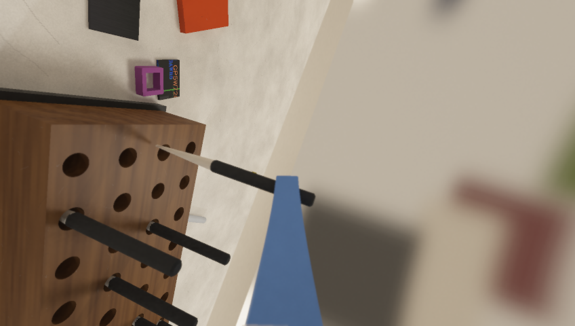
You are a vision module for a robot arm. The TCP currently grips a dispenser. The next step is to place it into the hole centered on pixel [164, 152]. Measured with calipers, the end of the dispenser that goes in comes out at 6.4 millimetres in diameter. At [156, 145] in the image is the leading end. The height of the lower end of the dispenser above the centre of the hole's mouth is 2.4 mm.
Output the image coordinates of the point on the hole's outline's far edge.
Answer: [169, 154]
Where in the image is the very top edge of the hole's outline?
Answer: [167, 144]
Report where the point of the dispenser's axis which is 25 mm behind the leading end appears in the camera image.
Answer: [190, 157]
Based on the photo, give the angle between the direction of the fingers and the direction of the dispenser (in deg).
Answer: 69
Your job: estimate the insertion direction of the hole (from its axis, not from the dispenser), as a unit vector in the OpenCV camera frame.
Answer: [-0.93, -0.30, 0.23]
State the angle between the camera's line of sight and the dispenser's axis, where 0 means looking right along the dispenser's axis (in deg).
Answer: 50
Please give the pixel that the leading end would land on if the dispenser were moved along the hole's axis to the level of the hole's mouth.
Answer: [153, 144]
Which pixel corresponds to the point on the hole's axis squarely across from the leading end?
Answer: [167, 153]
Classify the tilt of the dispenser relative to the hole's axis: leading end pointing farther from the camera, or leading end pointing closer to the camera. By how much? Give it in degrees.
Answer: 0 deg
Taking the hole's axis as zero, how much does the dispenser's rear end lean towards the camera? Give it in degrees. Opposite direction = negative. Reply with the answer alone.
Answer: 0
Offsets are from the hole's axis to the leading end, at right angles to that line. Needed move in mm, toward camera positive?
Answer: -12.1 mm
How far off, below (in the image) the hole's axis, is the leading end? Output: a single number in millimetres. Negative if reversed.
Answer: -2.6
